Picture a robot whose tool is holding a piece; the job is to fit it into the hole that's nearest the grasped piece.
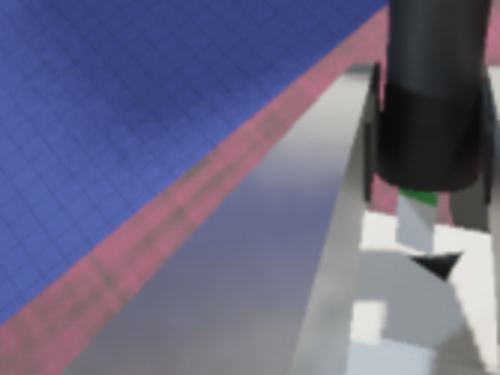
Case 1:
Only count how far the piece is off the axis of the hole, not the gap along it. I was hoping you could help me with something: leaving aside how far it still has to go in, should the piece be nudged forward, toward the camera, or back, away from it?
back

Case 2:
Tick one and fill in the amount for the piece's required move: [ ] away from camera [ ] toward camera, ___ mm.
Away from camera, 3 mm

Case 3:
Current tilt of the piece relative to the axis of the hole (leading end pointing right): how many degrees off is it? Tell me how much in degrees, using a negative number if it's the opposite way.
-4.2

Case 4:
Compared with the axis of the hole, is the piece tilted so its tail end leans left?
no

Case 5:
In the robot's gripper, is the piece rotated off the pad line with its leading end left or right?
left

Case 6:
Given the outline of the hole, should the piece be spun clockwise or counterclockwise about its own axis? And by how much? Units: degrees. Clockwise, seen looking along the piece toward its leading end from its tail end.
Unclear from this view: probably between 42.0 degrees clockwise and 12.0 degrees clockwise. I'd look again from closer, or from another side.

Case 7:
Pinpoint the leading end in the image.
(420, 245)

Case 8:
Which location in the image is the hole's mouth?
(439, 262)

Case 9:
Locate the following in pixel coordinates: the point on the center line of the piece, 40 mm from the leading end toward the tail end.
(439, 12)

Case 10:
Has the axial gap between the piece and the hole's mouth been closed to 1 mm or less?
no

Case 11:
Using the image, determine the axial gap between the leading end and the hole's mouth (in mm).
5 mm

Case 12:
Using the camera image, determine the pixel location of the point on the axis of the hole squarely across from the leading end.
(439, 234)

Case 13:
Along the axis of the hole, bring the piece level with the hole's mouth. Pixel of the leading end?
(420, 273)

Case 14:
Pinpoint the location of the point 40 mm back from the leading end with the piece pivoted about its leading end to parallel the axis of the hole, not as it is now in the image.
(419, 12)
